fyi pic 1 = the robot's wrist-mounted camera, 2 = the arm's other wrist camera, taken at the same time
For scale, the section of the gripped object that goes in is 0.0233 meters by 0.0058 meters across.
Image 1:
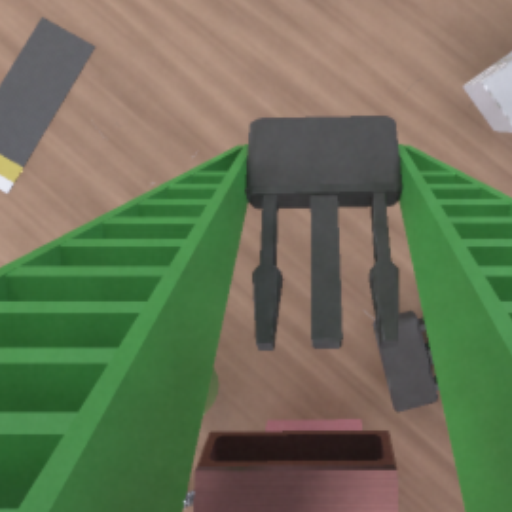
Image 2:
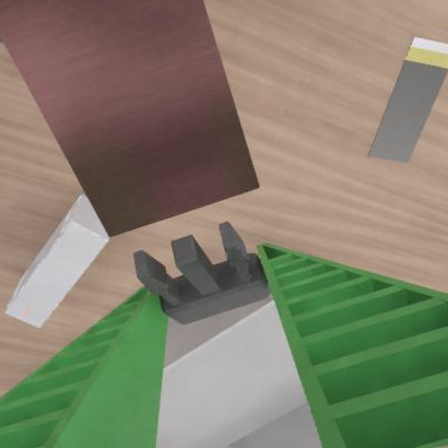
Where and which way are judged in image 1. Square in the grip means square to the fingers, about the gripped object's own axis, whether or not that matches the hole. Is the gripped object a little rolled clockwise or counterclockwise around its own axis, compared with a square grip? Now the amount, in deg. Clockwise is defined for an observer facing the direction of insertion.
0°
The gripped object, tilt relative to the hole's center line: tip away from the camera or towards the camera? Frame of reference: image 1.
Towards
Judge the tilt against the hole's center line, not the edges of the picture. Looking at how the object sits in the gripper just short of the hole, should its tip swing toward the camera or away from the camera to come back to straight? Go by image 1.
Its tip should swing 31° away from the camera.
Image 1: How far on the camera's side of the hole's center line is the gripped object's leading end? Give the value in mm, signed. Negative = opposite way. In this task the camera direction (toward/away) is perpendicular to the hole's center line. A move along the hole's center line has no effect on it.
-3.2
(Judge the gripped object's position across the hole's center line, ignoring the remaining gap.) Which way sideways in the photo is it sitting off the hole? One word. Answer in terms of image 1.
right
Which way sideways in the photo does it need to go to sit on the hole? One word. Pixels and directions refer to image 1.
left
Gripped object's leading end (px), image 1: [327, 345]
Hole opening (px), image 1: [297, 447]
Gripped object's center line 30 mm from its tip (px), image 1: [323, 163]
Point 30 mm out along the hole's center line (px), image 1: [297, 228]
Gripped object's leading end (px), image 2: [183, 249]
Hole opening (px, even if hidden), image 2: [183, 200]
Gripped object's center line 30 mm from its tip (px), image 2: [215, 289]
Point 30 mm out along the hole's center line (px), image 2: [231, 315]
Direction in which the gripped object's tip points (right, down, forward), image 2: [-0.23, -0.49, -0.84]
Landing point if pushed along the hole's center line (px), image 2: [161, 199]
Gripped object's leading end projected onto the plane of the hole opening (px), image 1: [327, 434]
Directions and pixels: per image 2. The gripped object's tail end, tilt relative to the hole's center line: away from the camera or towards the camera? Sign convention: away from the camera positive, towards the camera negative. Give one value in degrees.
30
